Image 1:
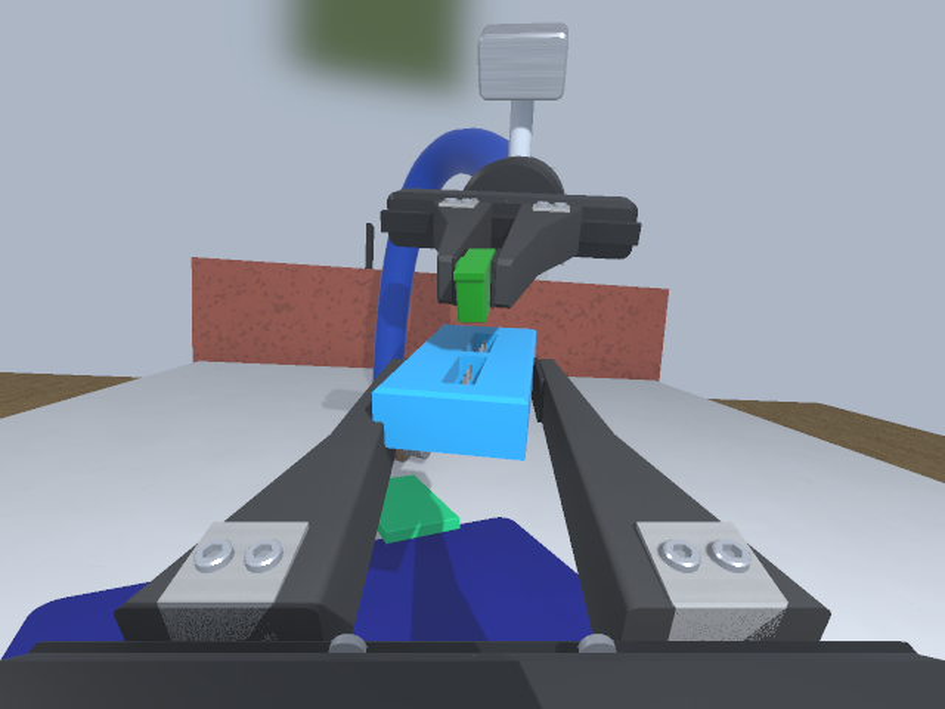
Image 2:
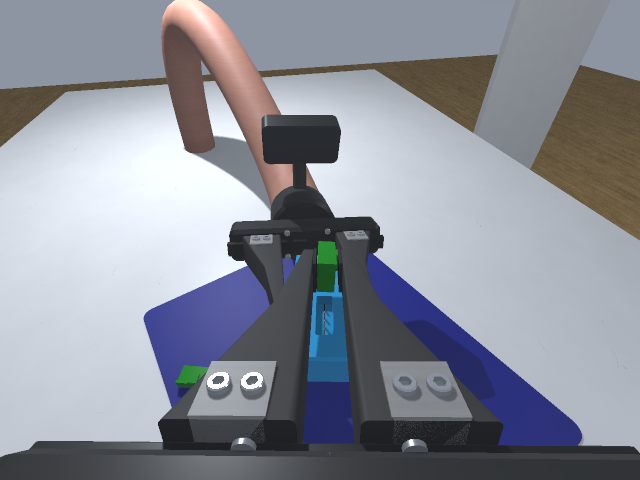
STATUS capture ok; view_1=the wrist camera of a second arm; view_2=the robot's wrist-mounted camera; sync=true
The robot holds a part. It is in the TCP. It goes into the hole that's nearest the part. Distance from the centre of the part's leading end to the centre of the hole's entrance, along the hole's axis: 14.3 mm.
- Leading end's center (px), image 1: [477, 307]
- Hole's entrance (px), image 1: [481, 342]
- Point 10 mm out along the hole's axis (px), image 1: [482, 314]
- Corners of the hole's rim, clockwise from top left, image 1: [474, 332], [498, 334], [489, 352], [462, 351]
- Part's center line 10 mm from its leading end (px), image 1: [476, 277]
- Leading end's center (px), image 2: [325, 279]
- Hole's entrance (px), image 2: [324, 314]
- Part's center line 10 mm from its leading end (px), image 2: [326, 261]
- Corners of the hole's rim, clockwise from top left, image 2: [316, 295], [332, 296], [333, 335], [315, 334]
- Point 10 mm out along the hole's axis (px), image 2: [324, 299]
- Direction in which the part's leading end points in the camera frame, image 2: [-0.05, 0.93, 0.36]
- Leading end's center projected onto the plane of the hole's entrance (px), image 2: [324, 299]
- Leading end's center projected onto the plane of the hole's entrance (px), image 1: [476, 349]

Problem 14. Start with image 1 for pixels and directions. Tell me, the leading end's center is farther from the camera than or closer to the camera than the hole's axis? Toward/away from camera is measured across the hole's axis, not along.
Closer

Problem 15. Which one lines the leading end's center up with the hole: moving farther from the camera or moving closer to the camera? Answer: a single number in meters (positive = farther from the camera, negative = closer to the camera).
0.0107

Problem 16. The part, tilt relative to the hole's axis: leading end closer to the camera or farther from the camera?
Farther

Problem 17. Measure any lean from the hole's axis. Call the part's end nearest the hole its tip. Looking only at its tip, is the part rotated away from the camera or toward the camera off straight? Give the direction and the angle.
Away from the camera, 11°

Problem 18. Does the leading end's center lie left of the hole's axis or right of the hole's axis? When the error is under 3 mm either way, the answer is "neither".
neither

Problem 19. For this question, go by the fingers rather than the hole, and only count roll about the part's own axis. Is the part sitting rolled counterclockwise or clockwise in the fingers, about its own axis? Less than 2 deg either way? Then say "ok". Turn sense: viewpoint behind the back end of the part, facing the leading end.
ok

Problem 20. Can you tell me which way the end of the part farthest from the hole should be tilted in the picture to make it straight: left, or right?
Right

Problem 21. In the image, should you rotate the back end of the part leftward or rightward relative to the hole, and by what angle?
Rightward, 4°

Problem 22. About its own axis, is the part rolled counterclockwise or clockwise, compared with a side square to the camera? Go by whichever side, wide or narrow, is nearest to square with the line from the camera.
Clockwise

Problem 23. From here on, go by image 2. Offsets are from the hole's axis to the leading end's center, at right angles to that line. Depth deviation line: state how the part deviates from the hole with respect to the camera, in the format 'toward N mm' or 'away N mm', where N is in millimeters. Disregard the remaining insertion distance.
away 10.8 mm

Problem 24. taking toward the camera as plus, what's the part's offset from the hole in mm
-10.8 mm
